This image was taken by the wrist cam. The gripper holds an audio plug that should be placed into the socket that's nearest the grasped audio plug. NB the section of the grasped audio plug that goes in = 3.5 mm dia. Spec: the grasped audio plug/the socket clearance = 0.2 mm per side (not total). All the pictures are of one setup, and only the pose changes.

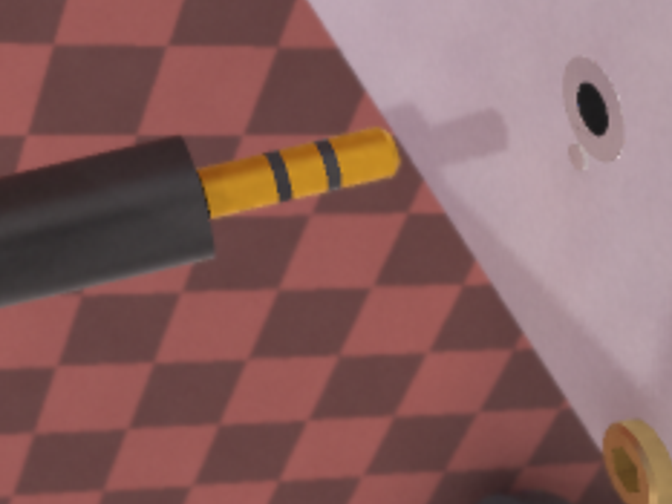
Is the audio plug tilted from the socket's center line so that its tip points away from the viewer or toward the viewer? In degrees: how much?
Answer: toward, 8°
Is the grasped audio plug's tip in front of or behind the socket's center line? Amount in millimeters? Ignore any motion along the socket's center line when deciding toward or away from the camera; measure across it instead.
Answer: in front, 2 mm
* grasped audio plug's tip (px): (392, 149)
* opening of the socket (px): (592, 108)
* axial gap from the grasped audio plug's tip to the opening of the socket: 16 mm

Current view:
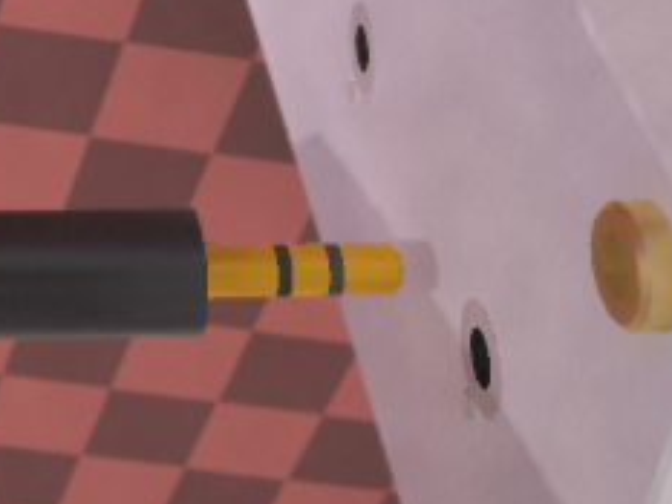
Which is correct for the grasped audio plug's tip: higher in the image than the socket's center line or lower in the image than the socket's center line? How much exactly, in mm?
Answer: higher, 6 mm
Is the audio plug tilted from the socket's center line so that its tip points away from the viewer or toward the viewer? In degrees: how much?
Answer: away, 1°
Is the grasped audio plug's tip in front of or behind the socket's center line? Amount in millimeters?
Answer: behind, 5 mm
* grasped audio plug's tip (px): (398, 268)
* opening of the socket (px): (480, 357)
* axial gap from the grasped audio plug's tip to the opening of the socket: 3 mm

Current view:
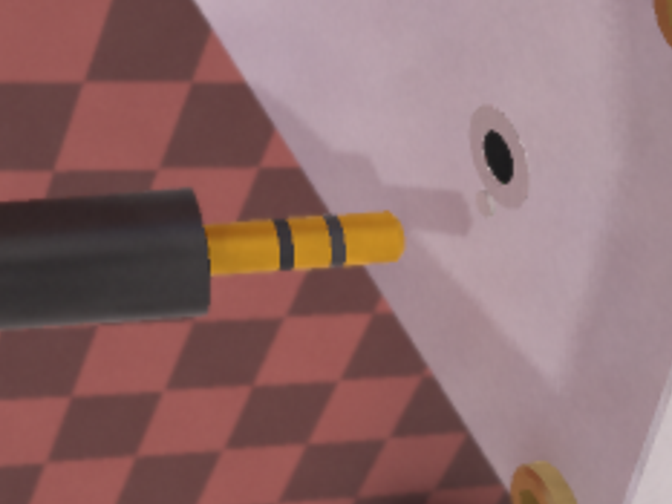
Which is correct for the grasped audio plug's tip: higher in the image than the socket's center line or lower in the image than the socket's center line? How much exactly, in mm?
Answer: lower, 4 mm
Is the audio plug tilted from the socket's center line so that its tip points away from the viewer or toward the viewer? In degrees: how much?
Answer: toward, 8°
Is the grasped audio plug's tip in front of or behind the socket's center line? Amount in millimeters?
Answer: in front, 3 mm
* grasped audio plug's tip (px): (399, 235)
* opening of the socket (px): (498, 156)
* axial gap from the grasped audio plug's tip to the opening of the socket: 10 mm

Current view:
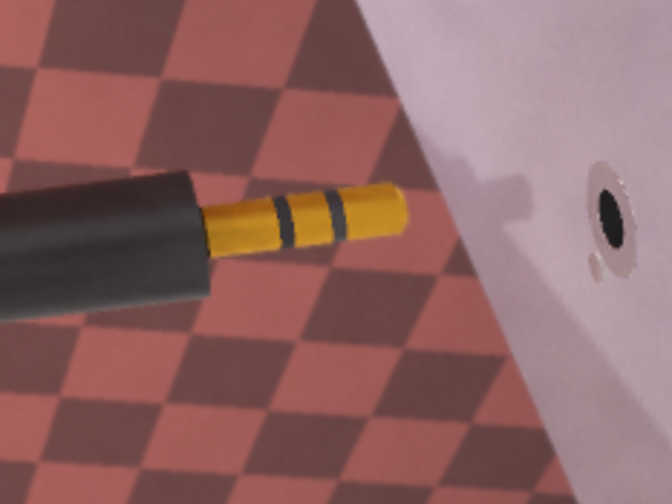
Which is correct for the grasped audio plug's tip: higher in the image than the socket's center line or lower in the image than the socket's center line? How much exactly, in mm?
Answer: higher, 2 mm
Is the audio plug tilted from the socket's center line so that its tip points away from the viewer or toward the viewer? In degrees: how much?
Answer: toward, 2°
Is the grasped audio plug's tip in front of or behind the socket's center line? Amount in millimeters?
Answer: behind, 2 mm
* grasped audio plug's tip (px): (402, 207)
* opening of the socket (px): (611, 219)
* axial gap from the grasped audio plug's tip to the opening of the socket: 13 mm

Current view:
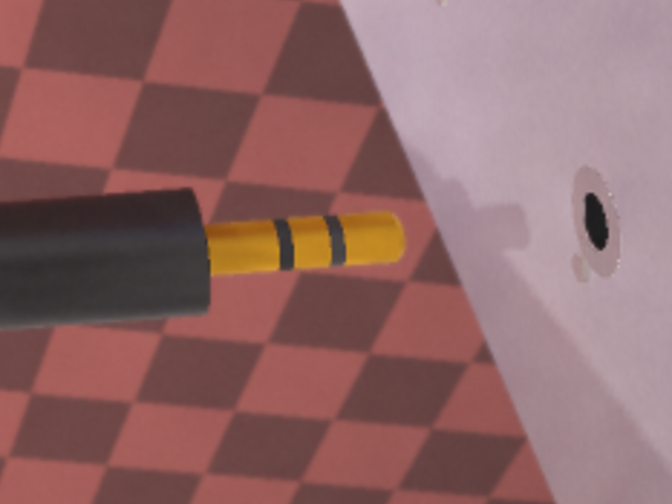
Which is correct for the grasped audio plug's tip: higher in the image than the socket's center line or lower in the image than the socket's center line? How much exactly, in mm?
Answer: 0 mm
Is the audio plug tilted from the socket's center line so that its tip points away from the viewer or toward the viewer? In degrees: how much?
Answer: 0°
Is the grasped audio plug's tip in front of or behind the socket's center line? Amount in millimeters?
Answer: 0 mm
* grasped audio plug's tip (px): (399, 235)
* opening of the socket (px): (595, 221)
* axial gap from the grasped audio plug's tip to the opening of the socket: 14 mm

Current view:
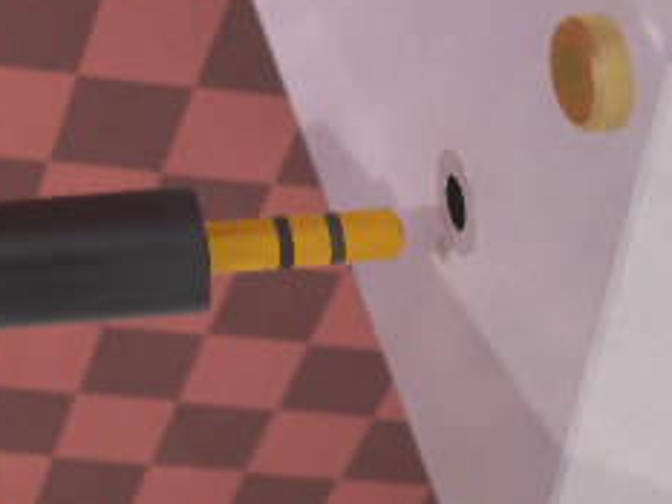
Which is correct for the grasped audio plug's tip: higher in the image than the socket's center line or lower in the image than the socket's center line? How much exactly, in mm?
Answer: lower, 2 mm
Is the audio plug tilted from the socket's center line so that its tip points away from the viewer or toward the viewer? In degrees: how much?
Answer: 0°
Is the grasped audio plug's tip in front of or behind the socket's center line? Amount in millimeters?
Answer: in front, 2 mm
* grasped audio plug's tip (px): (398, 232)
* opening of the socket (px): (456, 202)
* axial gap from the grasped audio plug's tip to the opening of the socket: 5 mm

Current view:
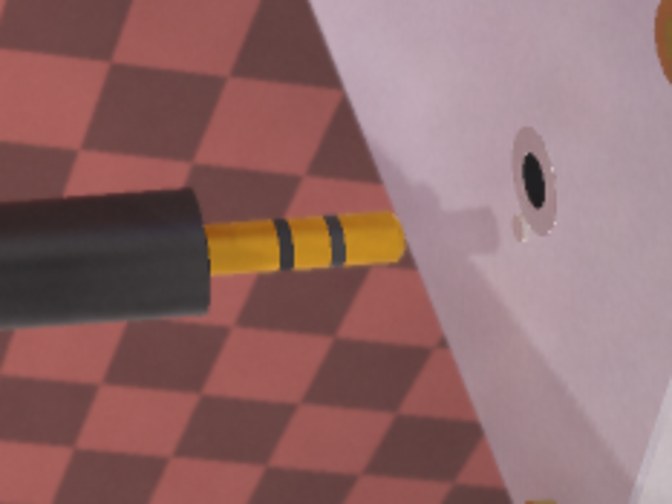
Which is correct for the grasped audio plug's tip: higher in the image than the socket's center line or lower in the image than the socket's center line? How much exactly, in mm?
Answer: lower, 3 mm
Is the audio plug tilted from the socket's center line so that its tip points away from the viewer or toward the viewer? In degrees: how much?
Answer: toward, 1°
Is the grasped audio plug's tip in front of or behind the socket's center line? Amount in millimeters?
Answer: in front, 1 mm
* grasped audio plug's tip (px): (399, 235)
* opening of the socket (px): (534, 180)
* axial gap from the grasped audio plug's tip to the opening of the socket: 10 mm

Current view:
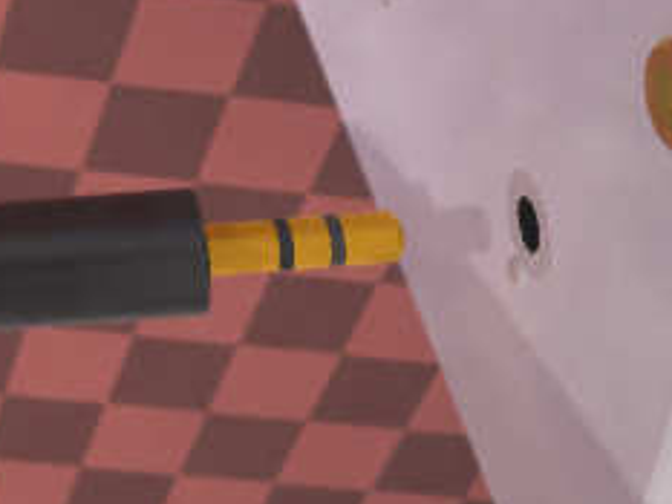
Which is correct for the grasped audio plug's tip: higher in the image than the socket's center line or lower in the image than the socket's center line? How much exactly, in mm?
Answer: 0 mm
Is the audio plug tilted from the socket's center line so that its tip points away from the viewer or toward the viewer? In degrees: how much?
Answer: 0°
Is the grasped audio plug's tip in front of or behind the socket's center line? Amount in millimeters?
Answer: 0 mm
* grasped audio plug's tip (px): (399, 235)
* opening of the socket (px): (528, 224)
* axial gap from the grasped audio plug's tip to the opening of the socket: 9 mm
